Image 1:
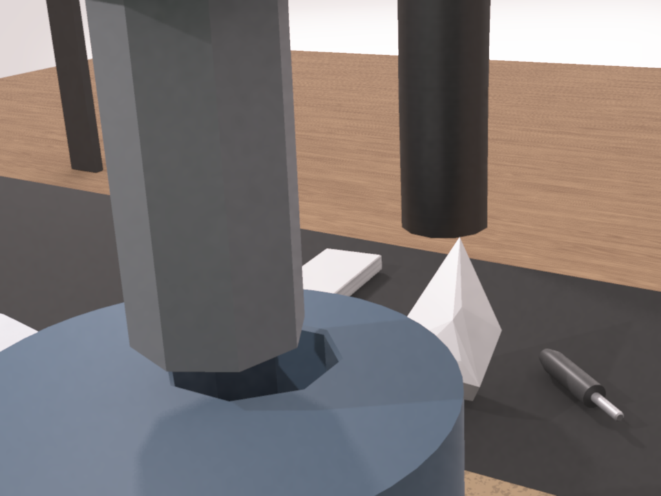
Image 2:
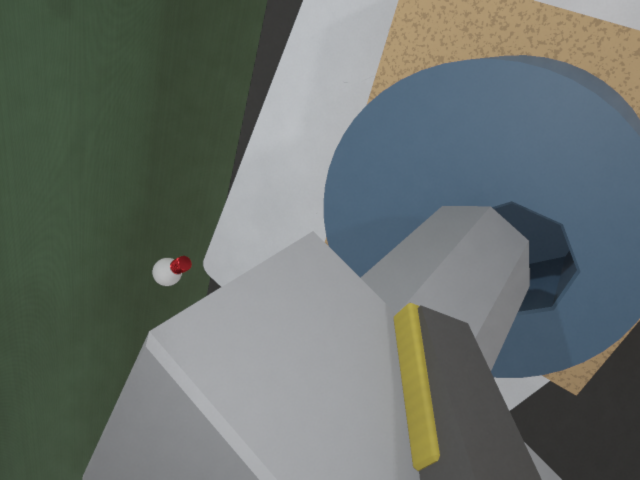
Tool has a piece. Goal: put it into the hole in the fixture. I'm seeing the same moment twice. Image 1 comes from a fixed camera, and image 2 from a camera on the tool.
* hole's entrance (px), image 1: (252,356)
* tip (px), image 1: (219,331)
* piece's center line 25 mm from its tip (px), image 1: (210,229)
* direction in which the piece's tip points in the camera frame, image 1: [0.04, 0.93, 0.37]
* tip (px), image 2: (469,259)
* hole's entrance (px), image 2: (507,262)
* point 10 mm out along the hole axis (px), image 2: (502,273)
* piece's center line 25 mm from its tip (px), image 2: (444,291)
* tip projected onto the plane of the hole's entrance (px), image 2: (477,247)
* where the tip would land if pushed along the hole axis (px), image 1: (224,376)

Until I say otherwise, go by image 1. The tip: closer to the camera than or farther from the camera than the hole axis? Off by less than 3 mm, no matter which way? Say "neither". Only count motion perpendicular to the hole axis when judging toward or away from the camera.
closer

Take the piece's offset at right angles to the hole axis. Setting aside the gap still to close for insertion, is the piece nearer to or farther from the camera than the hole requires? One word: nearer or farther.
nearer

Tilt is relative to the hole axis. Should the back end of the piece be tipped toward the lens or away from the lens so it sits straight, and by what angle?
Away from the lens, 2.1°

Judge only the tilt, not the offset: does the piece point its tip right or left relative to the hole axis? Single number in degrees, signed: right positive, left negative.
-0.8

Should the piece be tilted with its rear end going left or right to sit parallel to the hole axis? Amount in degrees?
0.8 degrees left

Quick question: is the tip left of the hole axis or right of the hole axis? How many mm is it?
7 mm left
